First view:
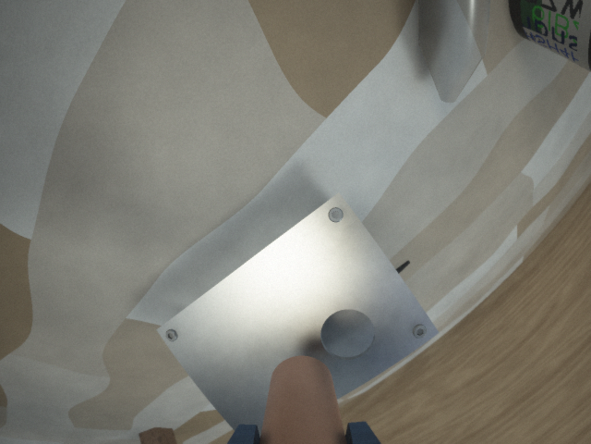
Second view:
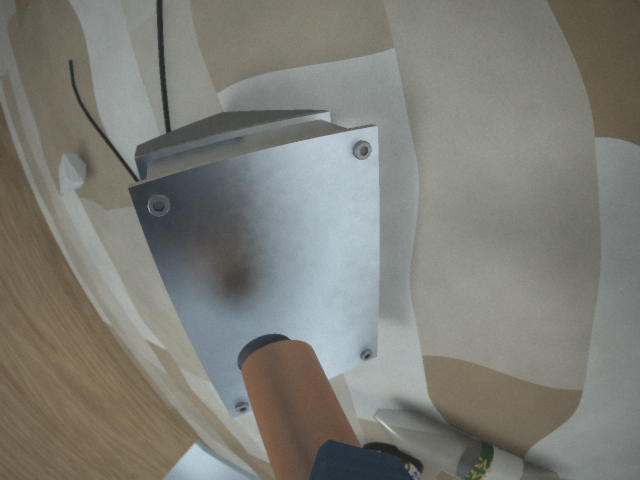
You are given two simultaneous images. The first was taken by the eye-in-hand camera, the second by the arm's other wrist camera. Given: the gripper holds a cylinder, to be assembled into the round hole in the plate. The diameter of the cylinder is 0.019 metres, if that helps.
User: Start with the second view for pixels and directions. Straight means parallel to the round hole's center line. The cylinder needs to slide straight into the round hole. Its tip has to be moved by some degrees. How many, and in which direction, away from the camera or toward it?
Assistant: 6.0 degrees, away from the camera.
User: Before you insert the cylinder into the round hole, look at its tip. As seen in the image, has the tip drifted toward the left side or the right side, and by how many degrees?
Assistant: The right side, 5.3 degrees
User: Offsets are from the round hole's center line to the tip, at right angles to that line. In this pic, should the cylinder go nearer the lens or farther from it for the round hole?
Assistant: Farther
